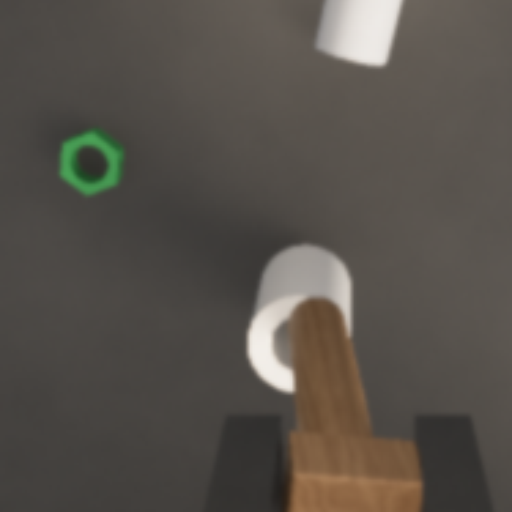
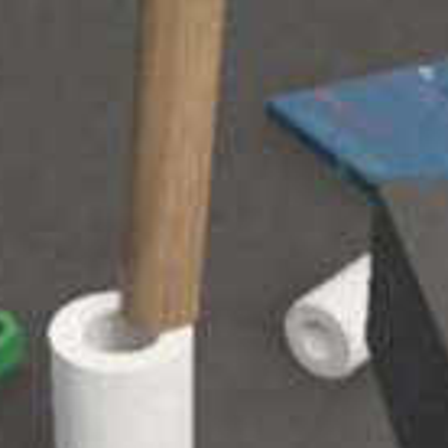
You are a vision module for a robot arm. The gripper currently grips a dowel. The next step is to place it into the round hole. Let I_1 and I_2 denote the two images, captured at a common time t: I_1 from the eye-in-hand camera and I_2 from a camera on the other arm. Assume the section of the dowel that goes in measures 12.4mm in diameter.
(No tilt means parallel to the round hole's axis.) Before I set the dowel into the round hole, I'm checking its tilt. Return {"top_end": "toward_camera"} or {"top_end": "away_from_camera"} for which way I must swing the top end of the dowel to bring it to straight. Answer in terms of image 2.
{"top_end": "away_from_camera"}
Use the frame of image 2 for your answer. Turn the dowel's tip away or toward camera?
toward
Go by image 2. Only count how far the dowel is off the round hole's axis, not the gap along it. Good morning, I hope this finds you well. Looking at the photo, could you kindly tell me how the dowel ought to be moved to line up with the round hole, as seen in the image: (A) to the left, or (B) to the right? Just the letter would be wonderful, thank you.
A
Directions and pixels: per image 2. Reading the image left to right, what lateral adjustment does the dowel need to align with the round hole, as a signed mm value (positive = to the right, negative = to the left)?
-6 mm
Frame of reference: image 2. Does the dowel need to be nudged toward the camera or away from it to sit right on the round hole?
Toward it
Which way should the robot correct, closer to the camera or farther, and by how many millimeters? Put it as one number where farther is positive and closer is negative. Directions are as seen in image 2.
-3 mm
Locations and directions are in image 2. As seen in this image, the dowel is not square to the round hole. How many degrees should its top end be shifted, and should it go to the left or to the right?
4 degrees, to the left
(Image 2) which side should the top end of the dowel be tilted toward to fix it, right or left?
left
